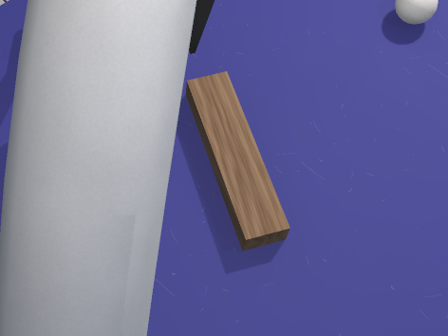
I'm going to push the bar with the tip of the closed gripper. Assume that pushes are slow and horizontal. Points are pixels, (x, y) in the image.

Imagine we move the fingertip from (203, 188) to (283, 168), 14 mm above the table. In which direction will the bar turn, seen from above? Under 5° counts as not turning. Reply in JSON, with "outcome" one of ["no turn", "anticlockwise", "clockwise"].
{"outcome": "anticlockwise"}
